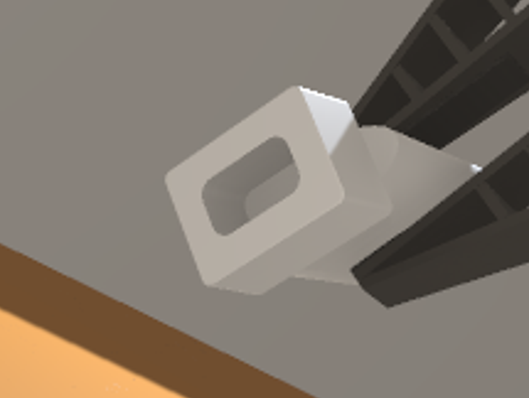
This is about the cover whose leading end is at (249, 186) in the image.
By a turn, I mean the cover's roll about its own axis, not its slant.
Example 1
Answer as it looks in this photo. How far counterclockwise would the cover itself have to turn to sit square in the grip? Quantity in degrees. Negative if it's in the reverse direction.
12
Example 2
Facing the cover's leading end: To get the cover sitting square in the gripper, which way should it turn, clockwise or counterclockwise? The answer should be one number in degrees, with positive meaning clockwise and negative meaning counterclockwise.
-12
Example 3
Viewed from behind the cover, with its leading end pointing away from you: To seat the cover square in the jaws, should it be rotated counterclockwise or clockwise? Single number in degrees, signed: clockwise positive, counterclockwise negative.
12
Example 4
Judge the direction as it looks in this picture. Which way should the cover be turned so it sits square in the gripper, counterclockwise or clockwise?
counterclockwise
